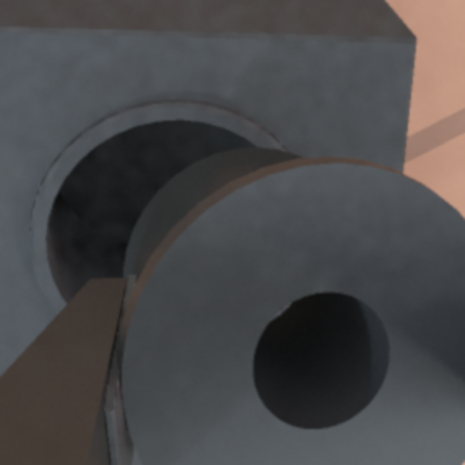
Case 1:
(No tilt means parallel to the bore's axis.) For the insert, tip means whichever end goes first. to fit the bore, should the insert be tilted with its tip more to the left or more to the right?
right

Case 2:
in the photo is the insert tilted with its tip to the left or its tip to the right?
left

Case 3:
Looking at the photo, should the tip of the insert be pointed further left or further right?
It should be pointed further right.

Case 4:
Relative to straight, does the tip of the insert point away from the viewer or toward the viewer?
away

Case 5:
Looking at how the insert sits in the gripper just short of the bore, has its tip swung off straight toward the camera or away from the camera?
Its tip has swung 5° away from the camera.

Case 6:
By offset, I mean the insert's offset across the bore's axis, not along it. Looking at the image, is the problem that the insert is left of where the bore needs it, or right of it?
It's right of it.
